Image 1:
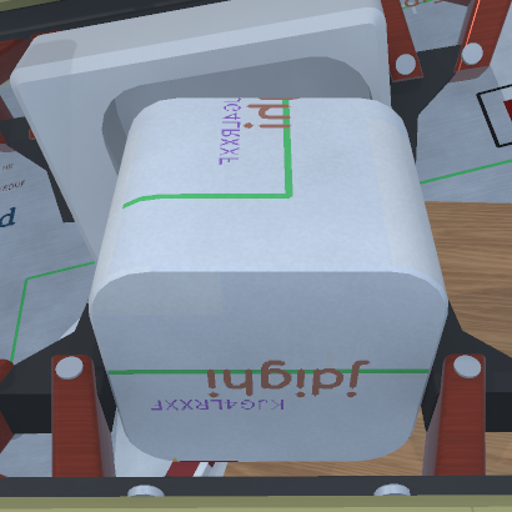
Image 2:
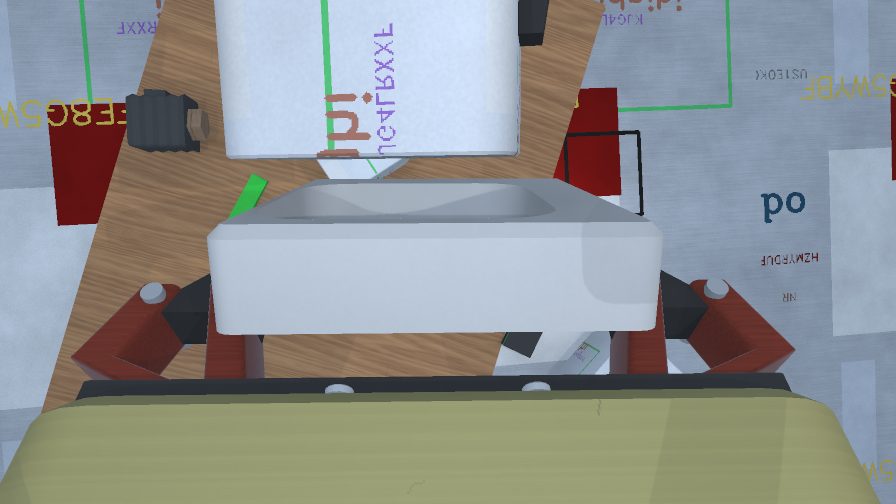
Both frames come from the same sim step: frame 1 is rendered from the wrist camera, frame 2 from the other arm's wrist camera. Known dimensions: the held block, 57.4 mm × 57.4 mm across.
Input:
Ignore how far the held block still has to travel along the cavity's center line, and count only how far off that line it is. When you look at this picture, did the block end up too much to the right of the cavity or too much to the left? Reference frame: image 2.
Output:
left
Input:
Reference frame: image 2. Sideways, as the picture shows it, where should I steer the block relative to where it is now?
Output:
Further right
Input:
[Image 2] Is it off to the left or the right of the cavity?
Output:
left
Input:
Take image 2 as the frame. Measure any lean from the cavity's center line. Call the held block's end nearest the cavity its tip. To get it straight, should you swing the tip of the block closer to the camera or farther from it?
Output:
farther
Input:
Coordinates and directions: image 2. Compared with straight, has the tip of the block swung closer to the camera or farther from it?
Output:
closer
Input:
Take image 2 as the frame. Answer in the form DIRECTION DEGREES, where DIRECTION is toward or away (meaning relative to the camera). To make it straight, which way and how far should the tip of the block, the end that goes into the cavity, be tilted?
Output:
away 4
